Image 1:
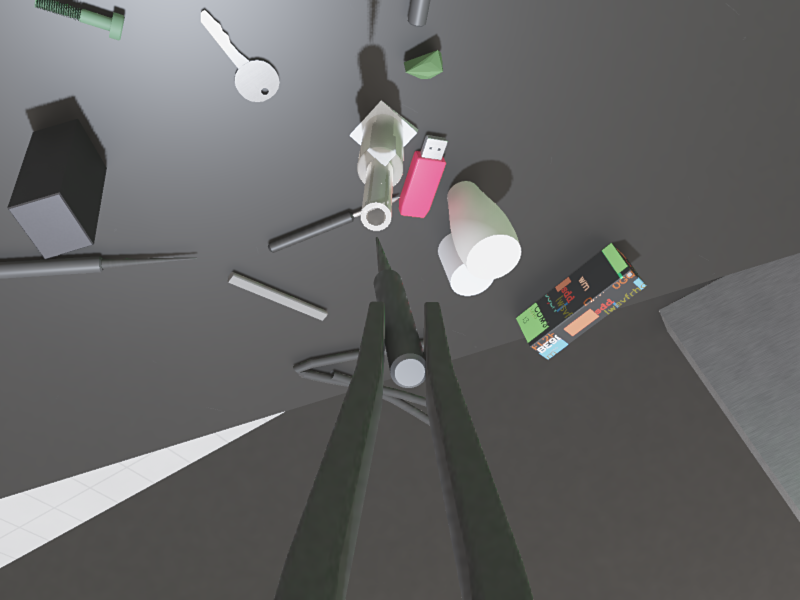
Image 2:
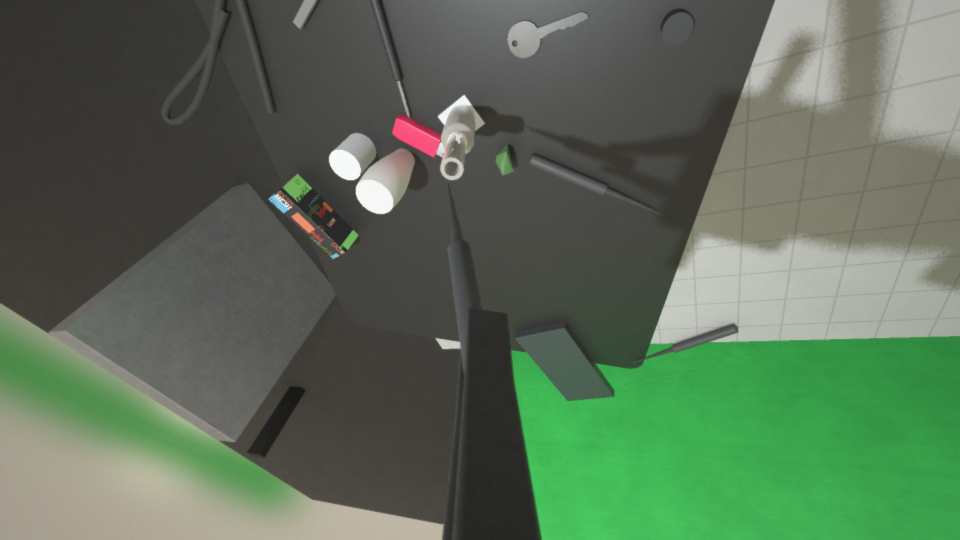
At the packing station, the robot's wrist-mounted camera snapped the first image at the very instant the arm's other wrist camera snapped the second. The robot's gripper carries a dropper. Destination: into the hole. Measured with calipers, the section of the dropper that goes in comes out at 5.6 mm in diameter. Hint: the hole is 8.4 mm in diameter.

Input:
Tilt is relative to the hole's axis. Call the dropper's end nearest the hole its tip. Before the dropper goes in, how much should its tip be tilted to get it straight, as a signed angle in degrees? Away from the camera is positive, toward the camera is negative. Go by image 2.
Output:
+5°
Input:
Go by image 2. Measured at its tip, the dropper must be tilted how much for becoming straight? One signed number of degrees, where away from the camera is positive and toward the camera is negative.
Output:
+5°
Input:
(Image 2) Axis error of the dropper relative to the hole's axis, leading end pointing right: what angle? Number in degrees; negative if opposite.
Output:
-10
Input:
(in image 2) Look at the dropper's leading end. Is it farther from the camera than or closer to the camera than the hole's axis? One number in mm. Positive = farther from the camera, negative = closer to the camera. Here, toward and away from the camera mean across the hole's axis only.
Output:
1
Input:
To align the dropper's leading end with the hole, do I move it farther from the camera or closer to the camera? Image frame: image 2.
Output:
Closer
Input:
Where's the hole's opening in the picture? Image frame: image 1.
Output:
[376, 216]
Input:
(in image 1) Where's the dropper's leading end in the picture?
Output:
[376, 238]
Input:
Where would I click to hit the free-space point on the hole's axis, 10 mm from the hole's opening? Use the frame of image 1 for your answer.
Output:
[375, 226]
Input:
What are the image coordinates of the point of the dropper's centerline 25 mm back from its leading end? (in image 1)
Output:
[381, 257]
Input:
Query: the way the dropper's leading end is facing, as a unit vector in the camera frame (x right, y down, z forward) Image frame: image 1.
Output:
[-0.10, -0.35, 0.93]
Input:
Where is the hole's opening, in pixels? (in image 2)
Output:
[451, 168]
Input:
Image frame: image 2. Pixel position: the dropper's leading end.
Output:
[448, 184]
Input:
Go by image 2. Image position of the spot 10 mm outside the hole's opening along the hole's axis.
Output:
[450, 175]
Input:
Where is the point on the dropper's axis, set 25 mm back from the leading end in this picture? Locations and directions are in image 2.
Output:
[452, 210]
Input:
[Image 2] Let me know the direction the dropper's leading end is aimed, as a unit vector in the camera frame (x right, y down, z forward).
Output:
[-0.14, -0.66, 0.74]
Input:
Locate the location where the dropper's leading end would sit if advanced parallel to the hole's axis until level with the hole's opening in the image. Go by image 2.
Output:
[450, 170]
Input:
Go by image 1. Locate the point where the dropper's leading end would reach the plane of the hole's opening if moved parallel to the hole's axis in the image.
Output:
[378, 217]
